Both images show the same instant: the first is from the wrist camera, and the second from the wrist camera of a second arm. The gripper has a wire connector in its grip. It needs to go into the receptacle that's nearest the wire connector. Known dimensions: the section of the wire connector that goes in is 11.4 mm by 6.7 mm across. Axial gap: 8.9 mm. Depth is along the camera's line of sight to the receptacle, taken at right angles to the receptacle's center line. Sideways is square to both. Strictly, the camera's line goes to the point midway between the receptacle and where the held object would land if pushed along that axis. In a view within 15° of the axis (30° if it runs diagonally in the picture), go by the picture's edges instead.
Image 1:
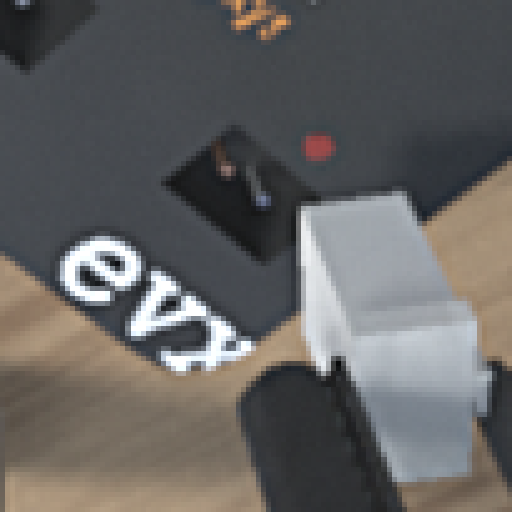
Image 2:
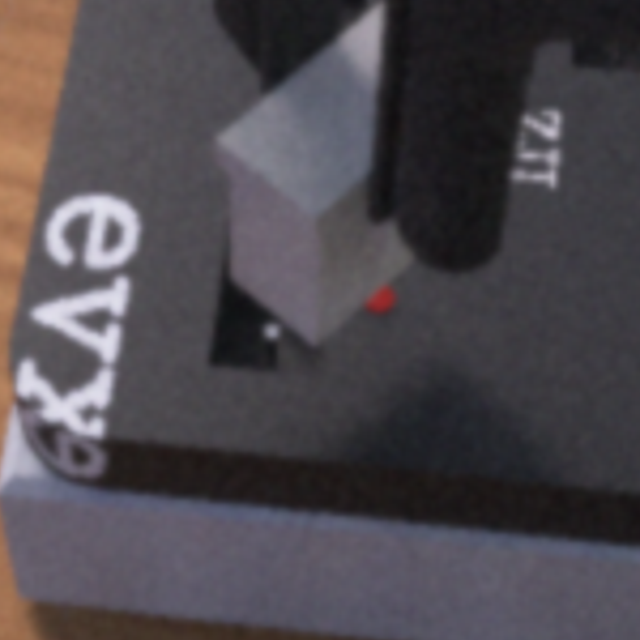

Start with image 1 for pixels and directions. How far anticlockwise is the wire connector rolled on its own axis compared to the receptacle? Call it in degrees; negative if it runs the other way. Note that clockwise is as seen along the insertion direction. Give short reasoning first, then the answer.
Across its leading end, its midline runs from [301, 269] to [400, 255]
Matched to the receptacle, that would run from [312, 290] to [389, 234]
So it's rolled about 38° clockwise
Answer: -38

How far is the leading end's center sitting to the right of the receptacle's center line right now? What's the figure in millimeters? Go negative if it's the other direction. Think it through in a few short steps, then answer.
Leading end at [350, 262], receptacle at [249, 197]
Gap along the axis ≈ 8.9 mm
Pushed straight in, it lands at [317, 185]
Its miss has a component of 67.0 px to the right
Scale that way ≈ 13.94 px/mm
Offset = 67.0 / 13.94 = 4.8 mm
Answer: 4.8

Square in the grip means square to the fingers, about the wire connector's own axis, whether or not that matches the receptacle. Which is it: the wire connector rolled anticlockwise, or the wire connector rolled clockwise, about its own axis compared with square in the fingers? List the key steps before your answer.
Across its leading end, its midline runs from [301, 269] to [400, 255]
Square in the fingers, that would run from [302, 262] to [398, 263]
So it's rolled about 12° anticlockwise
Answer: Anticlockwise

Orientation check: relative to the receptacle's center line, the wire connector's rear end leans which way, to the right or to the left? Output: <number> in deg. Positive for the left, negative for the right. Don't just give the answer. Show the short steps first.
Leading end at [350, 262]
10 mm back along its center line: [393, 362]
If it were straight, that would be at [393, 362]
The difference has a component of 0.0 px to the left
At about 16.24 px/mm, that's 0.0 / 16.24 = 0.0 mm
Its rear end leans asin(0.0 / 10) = 0° that way
Answer: 0

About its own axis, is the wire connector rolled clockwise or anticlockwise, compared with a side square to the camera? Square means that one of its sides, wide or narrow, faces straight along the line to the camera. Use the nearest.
Clockwise
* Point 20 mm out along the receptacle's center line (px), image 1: [319, 386]
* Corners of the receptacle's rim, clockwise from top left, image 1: [159, 182], [235, 122], [338, 211], [263, 267]
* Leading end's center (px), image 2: [340, 255]
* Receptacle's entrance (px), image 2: [276, 290]
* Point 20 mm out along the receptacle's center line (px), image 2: [280, 92]
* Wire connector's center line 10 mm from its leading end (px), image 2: [347, 153]
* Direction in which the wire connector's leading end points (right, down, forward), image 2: [0.03, 0.52, 0.85]
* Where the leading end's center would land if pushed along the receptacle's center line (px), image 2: [335, 336]
